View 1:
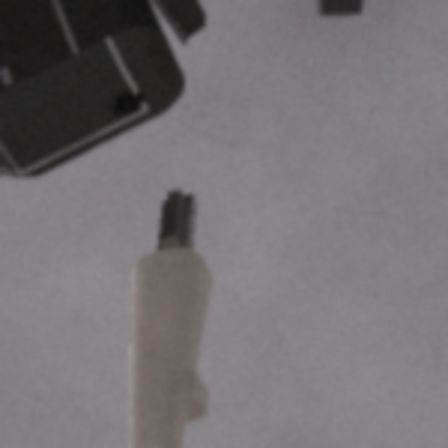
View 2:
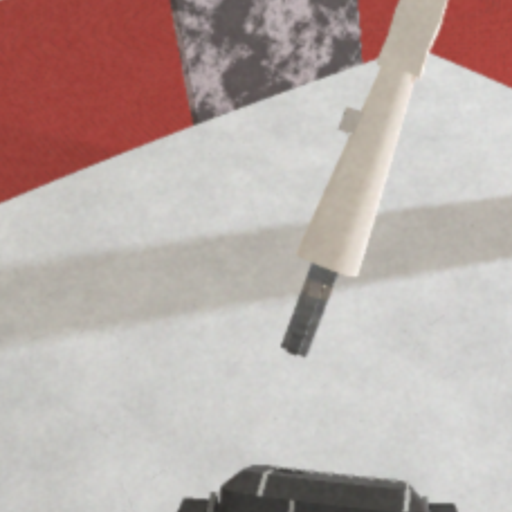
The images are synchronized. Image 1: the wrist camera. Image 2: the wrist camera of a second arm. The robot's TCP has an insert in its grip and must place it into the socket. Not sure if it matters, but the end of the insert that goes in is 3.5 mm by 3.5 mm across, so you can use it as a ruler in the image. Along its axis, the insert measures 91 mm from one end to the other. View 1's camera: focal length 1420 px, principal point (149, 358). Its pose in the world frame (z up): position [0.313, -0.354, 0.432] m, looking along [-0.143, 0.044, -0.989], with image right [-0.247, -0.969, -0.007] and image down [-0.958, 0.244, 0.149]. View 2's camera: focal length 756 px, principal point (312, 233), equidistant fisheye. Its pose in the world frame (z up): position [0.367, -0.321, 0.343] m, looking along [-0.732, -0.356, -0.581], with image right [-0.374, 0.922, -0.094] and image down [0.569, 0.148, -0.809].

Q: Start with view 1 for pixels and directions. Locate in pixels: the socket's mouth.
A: (127, 104)

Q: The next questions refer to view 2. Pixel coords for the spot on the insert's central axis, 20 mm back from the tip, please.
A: (349, 203)

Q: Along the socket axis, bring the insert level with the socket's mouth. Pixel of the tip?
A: (281, 469)

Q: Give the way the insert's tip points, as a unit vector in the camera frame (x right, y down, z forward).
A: [-0.34, 0.93, 0.12]

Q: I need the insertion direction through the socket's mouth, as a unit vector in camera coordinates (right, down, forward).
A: [-0.11, 0.97, -0.21]

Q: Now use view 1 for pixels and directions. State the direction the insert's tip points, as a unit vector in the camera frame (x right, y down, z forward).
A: [0.08, -0.72, 0.69]

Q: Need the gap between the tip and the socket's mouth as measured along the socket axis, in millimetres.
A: 15.1

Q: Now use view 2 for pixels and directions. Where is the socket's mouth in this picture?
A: (287, 471)

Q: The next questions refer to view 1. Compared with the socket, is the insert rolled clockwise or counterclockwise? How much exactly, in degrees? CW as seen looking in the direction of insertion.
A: Unclear from this view: somewhere between 20 degrees clockwise and 13 degrees counterclockwise. I'd look again from closer, or from another side.

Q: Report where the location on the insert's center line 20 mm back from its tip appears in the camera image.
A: (167, 330)

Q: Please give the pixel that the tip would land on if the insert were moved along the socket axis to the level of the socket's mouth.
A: (139, 106)

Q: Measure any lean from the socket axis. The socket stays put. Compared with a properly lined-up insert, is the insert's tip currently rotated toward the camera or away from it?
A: The tip is rotated 15° away from the camera.

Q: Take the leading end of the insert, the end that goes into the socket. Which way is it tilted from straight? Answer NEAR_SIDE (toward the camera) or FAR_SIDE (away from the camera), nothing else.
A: FAR_SIDE

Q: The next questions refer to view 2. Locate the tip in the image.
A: (294, 351)

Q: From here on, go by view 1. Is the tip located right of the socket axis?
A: Yes

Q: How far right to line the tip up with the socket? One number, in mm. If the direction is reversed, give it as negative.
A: -1.2

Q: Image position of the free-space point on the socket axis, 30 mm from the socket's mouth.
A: (211, 304)

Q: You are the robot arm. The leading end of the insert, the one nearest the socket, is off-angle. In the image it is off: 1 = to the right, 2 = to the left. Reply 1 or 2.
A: 1

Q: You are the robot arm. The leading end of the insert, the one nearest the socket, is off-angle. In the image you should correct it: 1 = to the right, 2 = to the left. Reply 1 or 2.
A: 2

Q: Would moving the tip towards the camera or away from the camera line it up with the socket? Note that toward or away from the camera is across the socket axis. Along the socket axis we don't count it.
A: Towards

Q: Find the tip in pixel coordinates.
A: (180, 201)

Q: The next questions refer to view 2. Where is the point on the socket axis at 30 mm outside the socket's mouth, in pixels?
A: (313, 235)

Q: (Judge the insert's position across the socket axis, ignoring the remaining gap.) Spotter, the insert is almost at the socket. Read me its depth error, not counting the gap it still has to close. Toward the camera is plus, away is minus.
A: -1.4 mm

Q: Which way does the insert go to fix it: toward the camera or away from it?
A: Toward the camera, 1.4 mm.
